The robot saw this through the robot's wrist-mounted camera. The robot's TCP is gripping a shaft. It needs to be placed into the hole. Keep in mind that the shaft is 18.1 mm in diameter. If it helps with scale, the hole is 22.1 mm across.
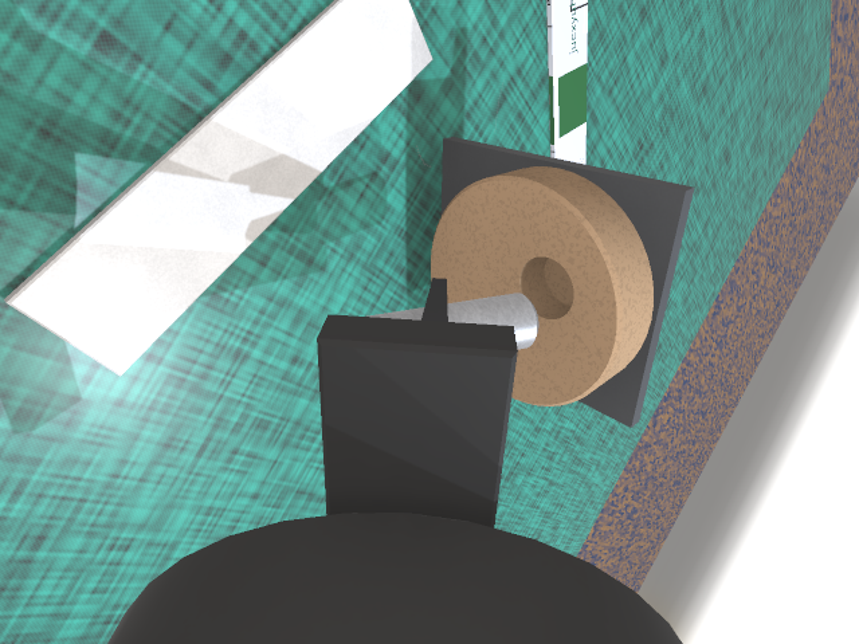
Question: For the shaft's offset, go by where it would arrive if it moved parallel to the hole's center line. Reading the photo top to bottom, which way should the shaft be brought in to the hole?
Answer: Toward the top
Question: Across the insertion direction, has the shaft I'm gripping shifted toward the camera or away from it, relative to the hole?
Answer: It has shifted away from the camera.
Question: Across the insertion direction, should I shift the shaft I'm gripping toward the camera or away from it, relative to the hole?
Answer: I should shift it toward the camera.
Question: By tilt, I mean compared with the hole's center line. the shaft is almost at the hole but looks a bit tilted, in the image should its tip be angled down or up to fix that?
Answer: its tip should be angled up.
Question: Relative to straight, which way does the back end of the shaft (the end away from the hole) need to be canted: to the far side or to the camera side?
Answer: Camera side
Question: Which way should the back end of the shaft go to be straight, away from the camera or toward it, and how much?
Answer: Toward the camera, 14 degrees.
